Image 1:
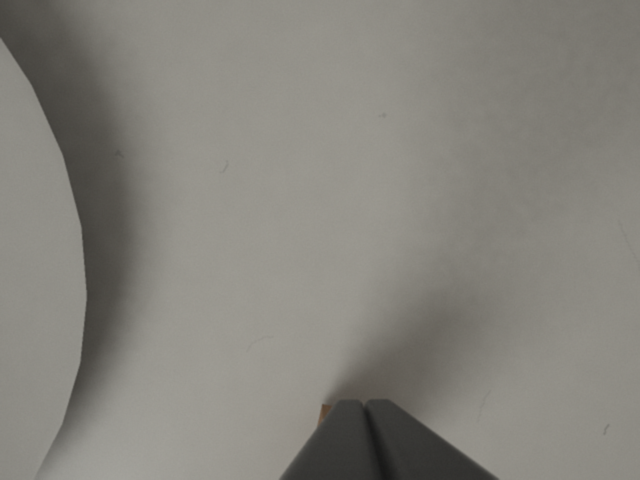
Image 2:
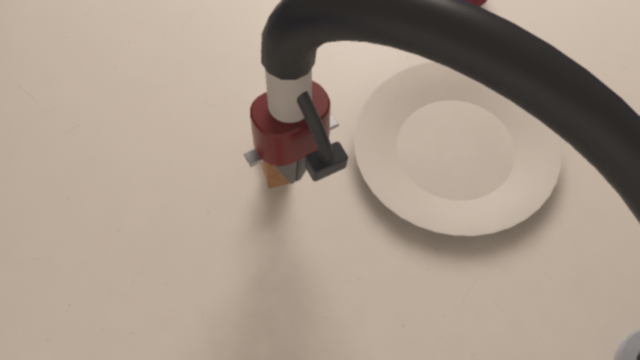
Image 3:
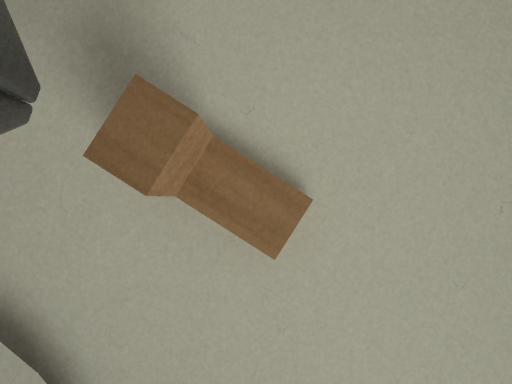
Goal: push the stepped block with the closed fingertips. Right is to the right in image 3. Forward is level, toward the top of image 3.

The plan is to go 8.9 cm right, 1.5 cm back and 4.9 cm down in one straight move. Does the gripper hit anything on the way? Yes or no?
Yes
